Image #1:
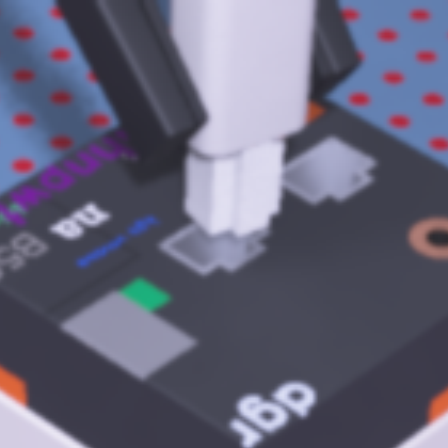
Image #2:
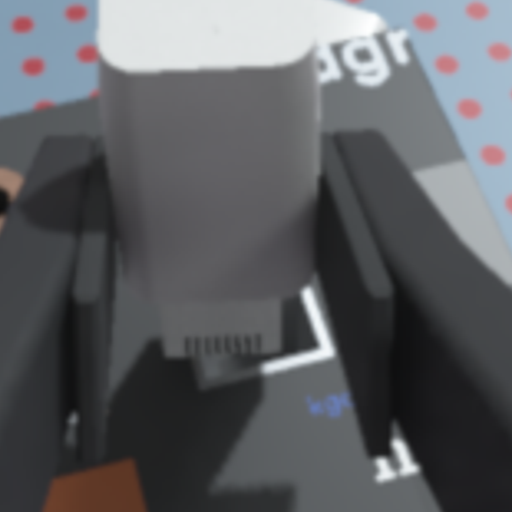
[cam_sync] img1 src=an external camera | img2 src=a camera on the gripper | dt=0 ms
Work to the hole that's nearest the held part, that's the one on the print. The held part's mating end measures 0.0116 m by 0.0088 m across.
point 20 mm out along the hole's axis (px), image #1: [217, 121]
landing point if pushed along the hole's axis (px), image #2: [222, 340]
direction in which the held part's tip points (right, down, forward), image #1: [-0.07, 0.65, 0.76]
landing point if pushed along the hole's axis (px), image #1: [231, 228]
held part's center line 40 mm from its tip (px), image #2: [209, 81]
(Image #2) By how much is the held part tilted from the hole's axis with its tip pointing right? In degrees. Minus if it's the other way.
1
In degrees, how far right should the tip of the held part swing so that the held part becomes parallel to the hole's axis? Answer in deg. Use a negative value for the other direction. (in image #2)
-1
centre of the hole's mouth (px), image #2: [254, 333]
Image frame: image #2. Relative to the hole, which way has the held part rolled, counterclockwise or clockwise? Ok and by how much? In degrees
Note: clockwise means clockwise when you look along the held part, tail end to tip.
clockwise, 14°
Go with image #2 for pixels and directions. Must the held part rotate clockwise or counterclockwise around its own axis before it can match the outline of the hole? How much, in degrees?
counterclockwise, 14°
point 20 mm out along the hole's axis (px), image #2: [257, 225]
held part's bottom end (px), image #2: [221, 325]
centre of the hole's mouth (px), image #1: [214, 238]
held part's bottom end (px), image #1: [232, 212]
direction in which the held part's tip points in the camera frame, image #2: [0.05, 0.71, 0.70]
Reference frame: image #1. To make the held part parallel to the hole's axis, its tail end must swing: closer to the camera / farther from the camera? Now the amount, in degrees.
closer, 1°
